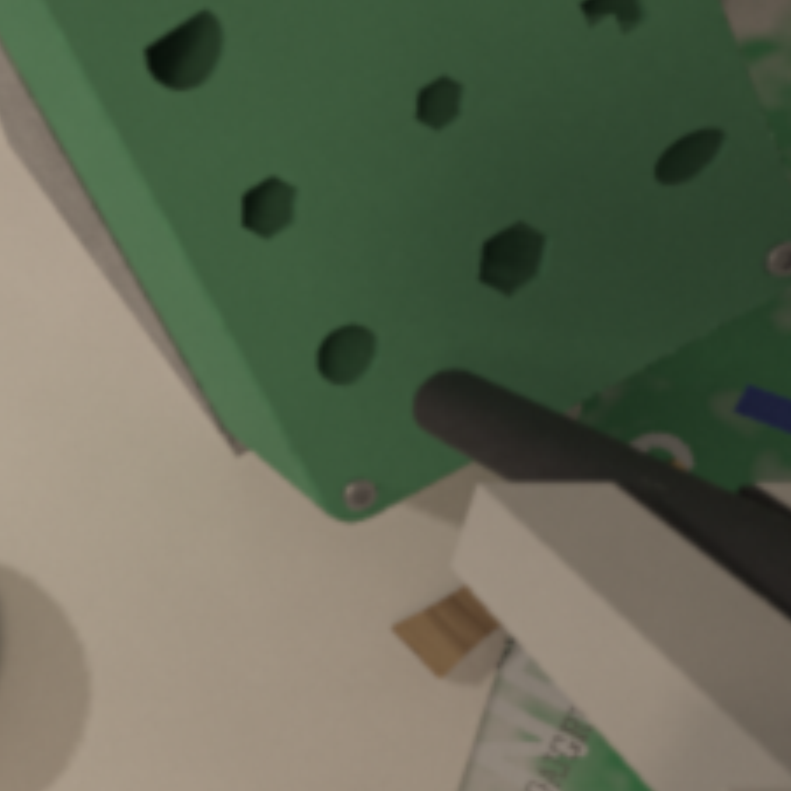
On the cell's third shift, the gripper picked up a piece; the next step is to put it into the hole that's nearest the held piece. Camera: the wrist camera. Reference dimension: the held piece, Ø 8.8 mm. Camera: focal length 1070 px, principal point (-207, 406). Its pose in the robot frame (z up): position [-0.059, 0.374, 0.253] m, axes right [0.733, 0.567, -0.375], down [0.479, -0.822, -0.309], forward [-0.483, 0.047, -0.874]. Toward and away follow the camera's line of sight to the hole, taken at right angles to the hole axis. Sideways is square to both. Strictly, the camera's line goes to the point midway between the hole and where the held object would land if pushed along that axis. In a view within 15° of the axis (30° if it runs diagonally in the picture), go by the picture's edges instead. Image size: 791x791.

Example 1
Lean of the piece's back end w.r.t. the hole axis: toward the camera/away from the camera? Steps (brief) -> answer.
If it were straight, the piece would be seen about 35° from end-on
It's seen about 32° from end-on
Its back end leans 35 - 32 = 3° toward the camera, so its tip points away from the camera
Answer: Toward

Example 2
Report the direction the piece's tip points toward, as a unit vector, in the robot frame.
[-0.56, 0.31, -0.77]

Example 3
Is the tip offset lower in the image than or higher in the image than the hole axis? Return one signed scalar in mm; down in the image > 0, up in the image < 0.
-0.4

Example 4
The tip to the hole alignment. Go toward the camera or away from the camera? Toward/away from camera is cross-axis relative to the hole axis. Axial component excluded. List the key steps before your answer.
Tip at (449, 403), hole at (348, 355)
Gap along the axis ≈ 27.7 mm
Pushed straight in, it lands at (342, 348)
Its miss has a component of 8.9 px toward the camera
Scale that way ≈ 6.37 px/mm
Offset = 8.9 / 6.37 = 1.4 mm
Answer: Away

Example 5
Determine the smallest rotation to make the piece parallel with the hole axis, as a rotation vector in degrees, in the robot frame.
[0, 2, 1]

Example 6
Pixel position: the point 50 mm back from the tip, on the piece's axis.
(788, 581)

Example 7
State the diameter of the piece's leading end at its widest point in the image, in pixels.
78 px

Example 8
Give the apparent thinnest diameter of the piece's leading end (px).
65 px

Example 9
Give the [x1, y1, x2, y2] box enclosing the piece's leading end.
[412, 368, 487, 437]

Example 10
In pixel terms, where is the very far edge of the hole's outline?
(374, 368)

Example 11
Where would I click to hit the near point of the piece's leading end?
(418, 387)

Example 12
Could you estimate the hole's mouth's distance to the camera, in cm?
17.8 cm

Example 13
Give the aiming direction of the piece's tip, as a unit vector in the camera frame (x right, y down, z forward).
[0.06, -0.28, 0.96]
